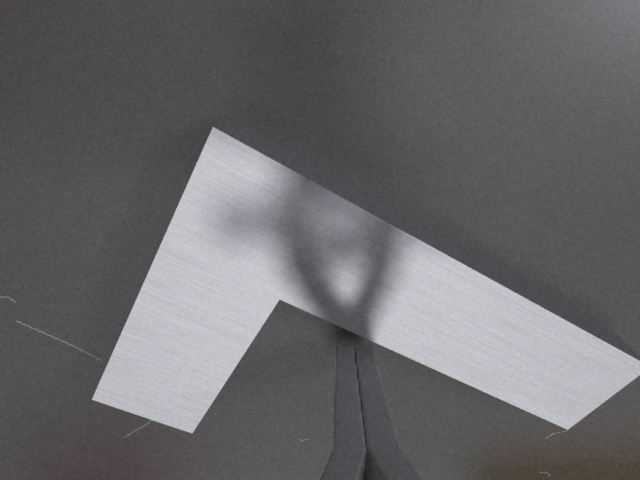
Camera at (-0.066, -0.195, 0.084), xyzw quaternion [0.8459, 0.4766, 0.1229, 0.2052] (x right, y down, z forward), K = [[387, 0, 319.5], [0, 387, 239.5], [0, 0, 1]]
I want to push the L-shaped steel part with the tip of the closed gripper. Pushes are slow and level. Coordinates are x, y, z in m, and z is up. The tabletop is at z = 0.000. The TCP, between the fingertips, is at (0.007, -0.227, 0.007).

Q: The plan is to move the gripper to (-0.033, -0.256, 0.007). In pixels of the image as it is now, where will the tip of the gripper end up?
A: (176, 308)

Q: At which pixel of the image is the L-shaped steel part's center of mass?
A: (347, 309)

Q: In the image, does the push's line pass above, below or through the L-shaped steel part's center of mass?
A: Below it

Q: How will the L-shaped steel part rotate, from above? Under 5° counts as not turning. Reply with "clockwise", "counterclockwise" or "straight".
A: clockwise
